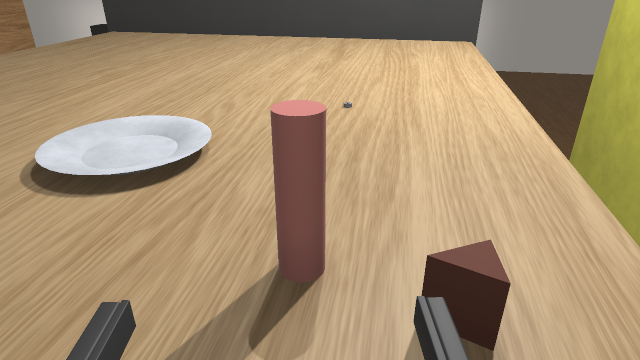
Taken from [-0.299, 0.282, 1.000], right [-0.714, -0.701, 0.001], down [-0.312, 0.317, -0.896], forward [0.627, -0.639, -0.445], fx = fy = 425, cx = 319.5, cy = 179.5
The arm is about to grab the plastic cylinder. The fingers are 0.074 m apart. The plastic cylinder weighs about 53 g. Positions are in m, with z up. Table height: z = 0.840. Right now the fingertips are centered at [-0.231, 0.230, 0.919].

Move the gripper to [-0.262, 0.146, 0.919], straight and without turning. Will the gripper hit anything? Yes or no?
No

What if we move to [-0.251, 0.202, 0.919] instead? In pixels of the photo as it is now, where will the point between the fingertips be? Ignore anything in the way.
[400, 296]

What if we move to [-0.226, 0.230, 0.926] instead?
[261, 282]

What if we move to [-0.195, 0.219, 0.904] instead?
[235, 276]

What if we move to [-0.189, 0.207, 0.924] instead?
[248, 207]

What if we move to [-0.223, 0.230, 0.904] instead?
[261, 338]
